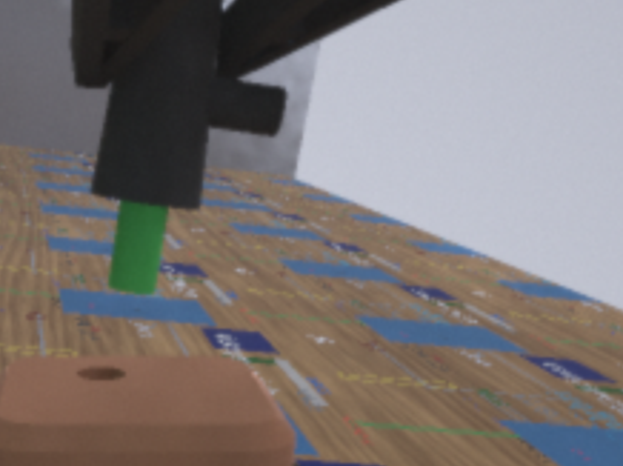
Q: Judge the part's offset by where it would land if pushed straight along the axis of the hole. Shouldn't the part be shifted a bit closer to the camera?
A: No
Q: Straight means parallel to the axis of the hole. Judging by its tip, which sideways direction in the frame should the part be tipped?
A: Right
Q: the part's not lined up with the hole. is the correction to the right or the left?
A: to the left
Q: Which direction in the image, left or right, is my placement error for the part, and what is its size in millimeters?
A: Right, 3.3 mm
